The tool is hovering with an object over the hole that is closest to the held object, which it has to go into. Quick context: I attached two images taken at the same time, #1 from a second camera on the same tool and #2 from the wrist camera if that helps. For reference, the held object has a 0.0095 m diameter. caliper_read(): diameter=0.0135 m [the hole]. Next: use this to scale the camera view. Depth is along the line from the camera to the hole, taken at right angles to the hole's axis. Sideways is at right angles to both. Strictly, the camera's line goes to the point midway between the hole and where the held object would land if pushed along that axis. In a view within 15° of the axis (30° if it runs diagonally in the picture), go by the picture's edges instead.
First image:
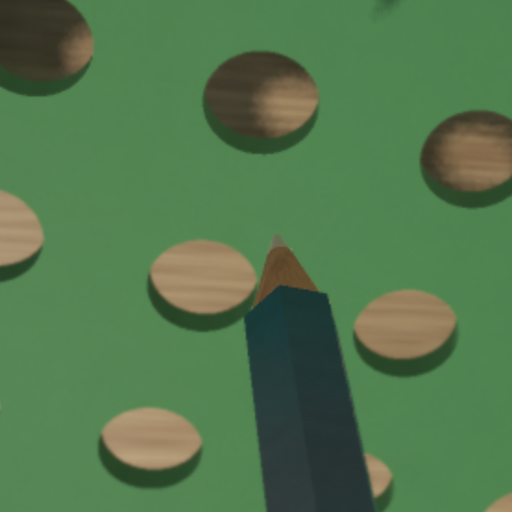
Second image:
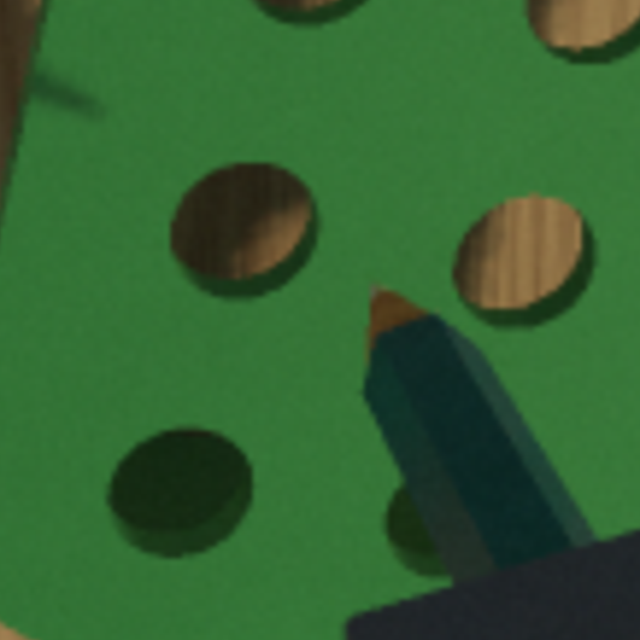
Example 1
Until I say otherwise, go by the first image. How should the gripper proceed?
Swing the object's back end 6° left and 3° away from the camera, pivoting on its leading end. Shift the object 2.6 mm left and 7.3 mm toward the camera. Then push it straight in.
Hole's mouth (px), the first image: (261, 103)
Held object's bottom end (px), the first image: (276, 238)
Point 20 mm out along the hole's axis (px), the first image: (254, 194)
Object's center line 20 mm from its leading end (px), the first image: (295, 346)
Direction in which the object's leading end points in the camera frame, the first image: [-0.19, -0.39, 0.90]
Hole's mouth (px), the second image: (244, 231)
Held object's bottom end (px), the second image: (375, 287)
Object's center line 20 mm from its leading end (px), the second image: (432, 390)
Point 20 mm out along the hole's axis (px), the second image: (296, 345)
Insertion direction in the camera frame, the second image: [-0.19, -0.28, 0.94]
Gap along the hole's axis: 16.7 mm
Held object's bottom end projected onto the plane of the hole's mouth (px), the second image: (326, 196)
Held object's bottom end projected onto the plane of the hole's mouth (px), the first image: (280, 160)

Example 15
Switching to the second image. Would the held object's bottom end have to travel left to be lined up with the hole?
Yes
